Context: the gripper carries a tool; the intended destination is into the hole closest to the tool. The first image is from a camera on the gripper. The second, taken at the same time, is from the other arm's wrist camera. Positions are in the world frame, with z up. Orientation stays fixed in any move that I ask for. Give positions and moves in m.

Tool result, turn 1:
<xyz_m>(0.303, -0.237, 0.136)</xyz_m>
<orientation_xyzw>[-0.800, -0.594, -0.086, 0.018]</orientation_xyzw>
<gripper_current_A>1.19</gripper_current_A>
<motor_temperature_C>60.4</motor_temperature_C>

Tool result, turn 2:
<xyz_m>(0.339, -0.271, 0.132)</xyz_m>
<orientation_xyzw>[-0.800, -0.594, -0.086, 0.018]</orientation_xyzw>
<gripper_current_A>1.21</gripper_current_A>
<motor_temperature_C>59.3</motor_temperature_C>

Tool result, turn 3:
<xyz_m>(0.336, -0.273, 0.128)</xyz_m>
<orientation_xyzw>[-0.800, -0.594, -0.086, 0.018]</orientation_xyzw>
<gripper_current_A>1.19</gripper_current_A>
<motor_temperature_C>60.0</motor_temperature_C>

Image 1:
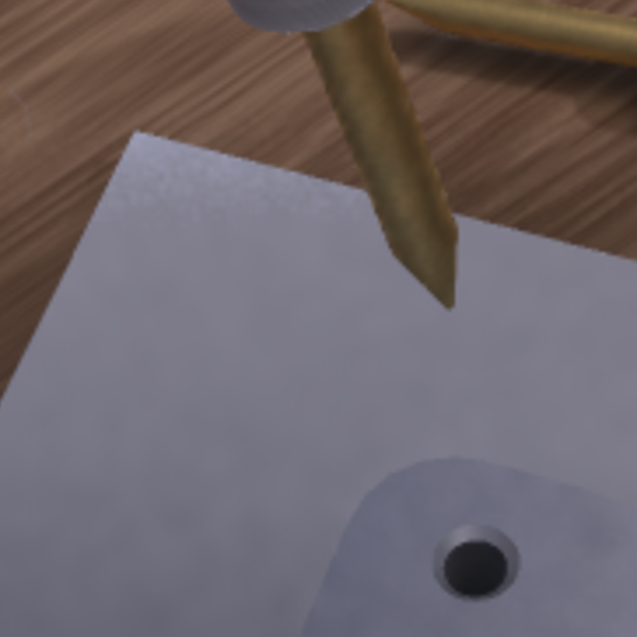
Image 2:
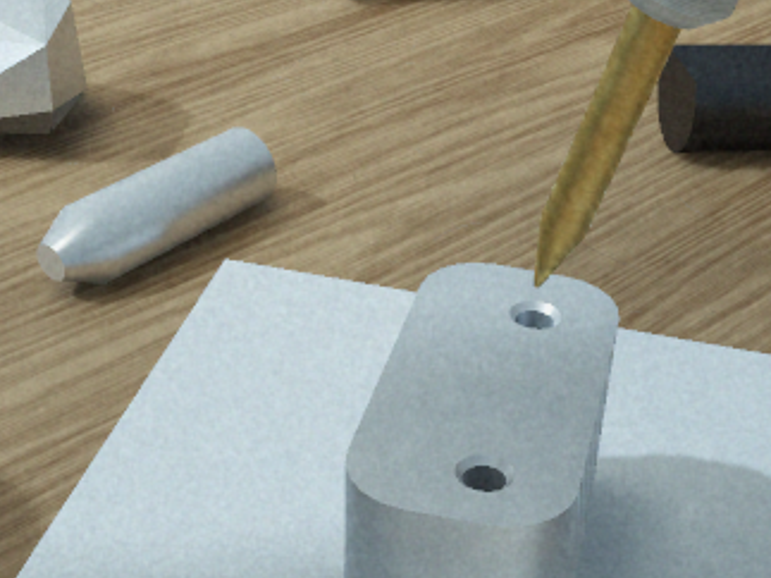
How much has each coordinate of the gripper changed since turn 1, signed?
(0.033, -0.036, -0.008)

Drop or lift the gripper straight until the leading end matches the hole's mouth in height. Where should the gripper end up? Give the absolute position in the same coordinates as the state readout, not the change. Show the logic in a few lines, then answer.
Now at (0.336, -0.273, 0.128)
Move by (0.000, 0.000, -0.026)
x: 0.336 + 0.000 = 0.336
y: -0.273 + 0.000 = -0.273
z: 0.128 - 0.026 = 0.102
Final answer: (0.336, -0.273, 0.102)
